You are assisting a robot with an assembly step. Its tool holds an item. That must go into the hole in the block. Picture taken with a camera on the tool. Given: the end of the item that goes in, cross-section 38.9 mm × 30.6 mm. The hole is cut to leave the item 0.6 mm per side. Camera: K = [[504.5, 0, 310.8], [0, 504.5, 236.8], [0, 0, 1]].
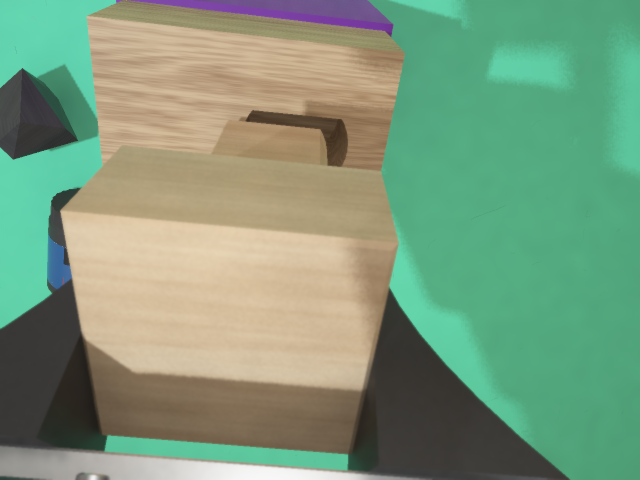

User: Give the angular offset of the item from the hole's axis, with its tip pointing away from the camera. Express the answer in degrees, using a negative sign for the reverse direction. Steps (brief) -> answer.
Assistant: Tip at [272, 153]
50 mm back along its center line: [257, 221]
If it were straight, that would be at [267, 223]
The difference has a component of 0.9 px closer to the camera
At about 3.17 px/mm, that's 0.9 / 3.17 = 0.3 mm
Its back end leans asin(0.3 / 50) = 0° that way
=> 0

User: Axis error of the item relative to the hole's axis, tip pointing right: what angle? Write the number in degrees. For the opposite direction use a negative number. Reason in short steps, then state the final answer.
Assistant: Tip at [272, 153]
50 mm back along its center line: [257, 221]
If it were straight, that would be at [267, 223]
The difference has a component of 9.8 px left
At about 3.66 px/mm, that's 9.8 / 3.66 = 2.7 mm
Its back end leans asin(2.7 / 50) = 3° that way, so its tip points right
=> 3
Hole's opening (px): [294, 145]
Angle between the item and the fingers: 28°
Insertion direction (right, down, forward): [-0.04, -0.52, 0.85]
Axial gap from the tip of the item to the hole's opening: 7.8 mm
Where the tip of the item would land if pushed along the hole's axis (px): [273, 145]
